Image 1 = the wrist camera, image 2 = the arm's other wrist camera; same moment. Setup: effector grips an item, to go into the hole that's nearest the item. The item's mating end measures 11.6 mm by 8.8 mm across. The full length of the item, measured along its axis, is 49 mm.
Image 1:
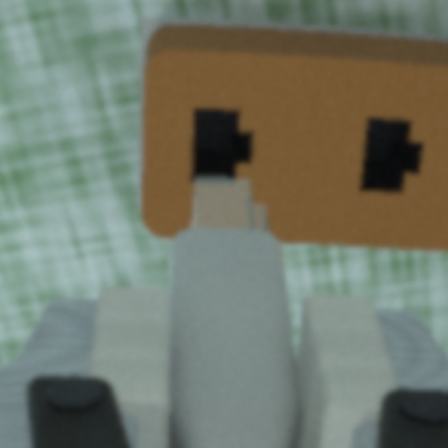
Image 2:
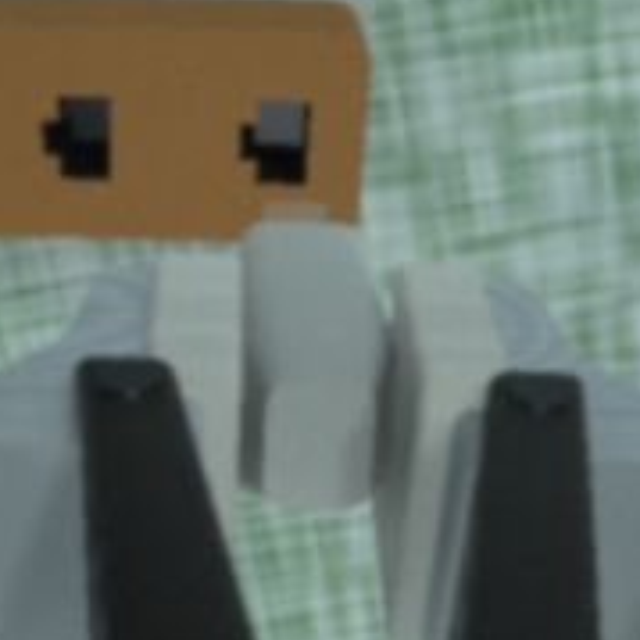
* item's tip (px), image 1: [219, 218]
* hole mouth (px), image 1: [215, 146]
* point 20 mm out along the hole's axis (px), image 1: [220, 196]
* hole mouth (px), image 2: [282, 143]
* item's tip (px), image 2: [293, 252]
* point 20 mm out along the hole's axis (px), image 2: [286, 206]
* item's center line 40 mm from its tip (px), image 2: [312, 401]
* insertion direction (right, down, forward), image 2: [0.03, -0.58, 0.81]
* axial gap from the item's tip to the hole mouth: 30.0 mm
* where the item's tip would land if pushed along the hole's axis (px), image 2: [286, 151]
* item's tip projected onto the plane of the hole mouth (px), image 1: [212, 139]

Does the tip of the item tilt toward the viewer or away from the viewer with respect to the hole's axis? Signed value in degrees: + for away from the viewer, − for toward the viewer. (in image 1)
-8.2

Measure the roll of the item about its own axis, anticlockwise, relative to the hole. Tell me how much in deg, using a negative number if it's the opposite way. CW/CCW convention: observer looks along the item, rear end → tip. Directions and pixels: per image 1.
0.0

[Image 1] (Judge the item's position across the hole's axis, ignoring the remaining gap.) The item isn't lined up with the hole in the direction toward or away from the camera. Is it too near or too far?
Too near
